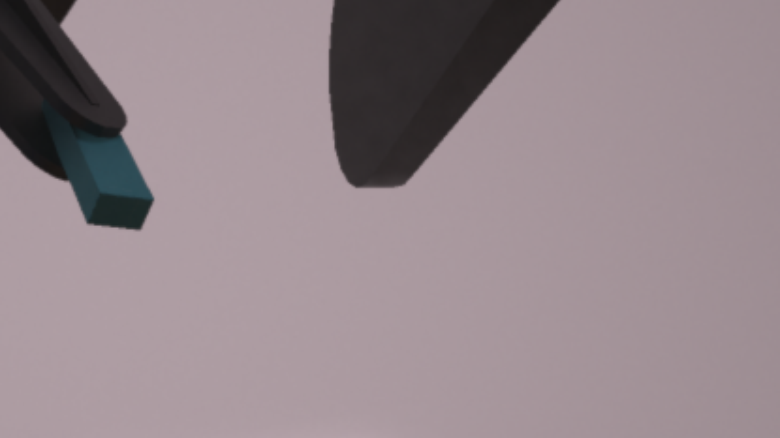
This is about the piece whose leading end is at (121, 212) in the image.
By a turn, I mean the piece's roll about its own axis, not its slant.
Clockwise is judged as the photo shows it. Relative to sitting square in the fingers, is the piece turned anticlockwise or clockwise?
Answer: anticlockwise

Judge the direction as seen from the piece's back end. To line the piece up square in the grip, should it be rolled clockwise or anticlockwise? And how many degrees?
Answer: anticlockwise, 14°

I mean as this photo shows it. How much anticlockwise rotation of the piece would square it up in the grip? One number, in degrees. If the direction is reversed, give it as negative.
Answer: -14
